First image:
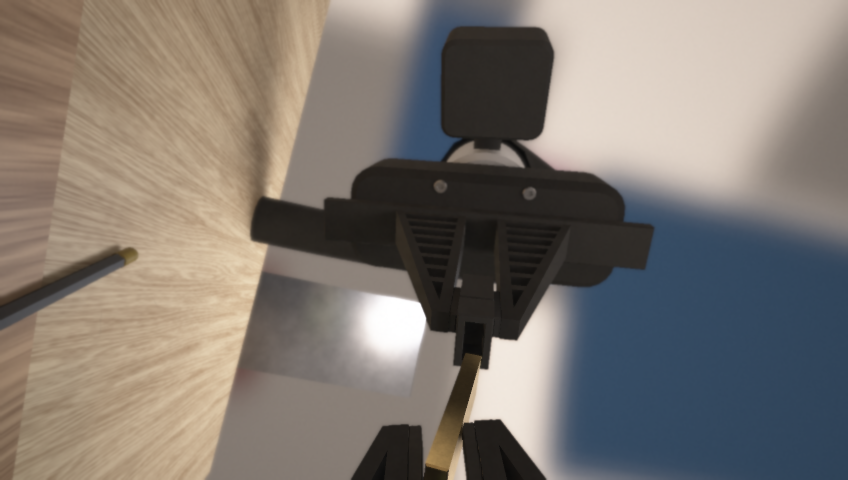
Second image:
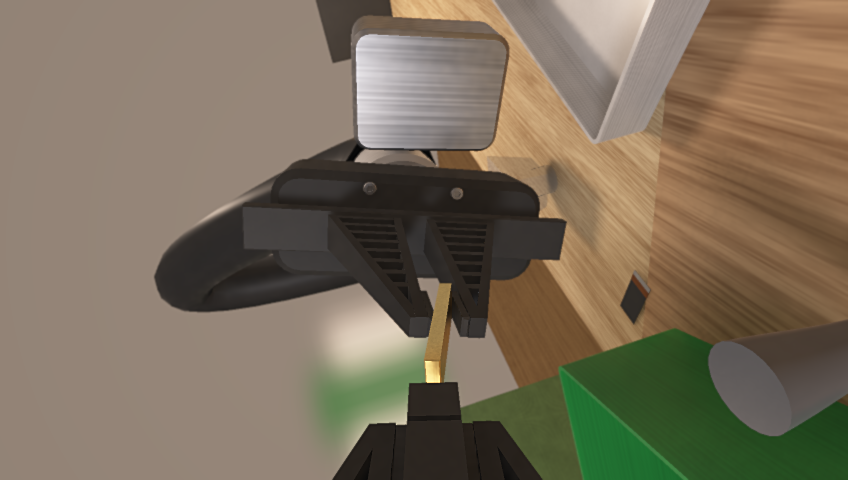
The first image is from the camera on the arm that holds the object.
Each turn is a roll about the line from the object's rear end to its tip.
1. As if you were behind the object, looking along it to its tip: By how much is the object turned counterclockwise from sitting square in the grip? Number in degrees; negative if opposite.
-9

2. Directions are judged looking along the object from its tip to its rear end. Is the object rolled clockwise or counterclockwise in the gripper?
counterclockwise

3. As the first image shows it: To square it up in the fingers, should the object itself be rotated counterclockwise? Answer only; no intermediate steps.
yes

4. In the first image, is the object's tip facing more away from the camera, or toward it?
away

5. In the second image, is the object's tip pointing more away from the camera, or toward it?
toward
